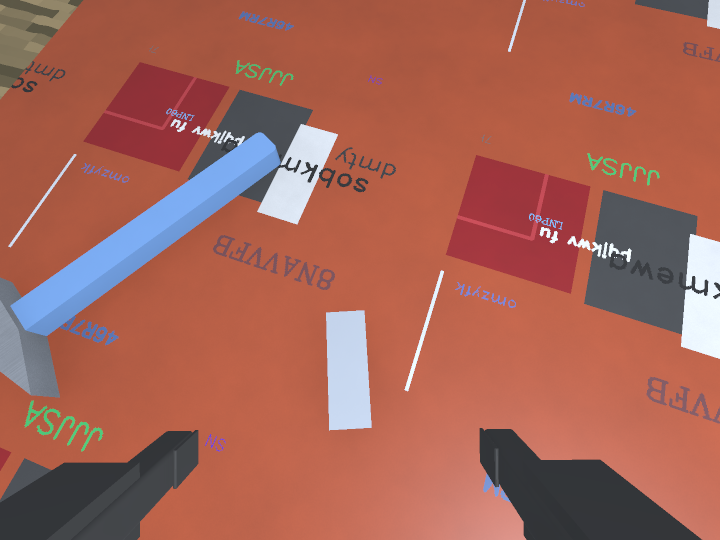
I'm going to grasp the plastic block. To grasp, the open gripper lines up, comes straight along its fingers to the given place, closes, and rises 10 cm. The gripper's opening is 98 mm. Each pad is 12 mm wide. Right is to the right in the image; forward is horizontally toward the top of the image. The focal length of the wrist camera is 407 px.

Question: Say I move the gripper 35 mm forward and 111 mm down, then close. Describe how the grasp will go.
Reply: It's held firmly, and lifts cleanly.

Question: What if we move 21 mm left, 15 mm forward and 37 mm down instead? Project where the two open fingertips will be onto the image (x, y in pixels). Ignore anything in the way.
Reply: [189, 405] and [408, 403]

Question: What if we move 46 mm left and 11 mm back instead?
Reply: [62, 480] and [347, 479]
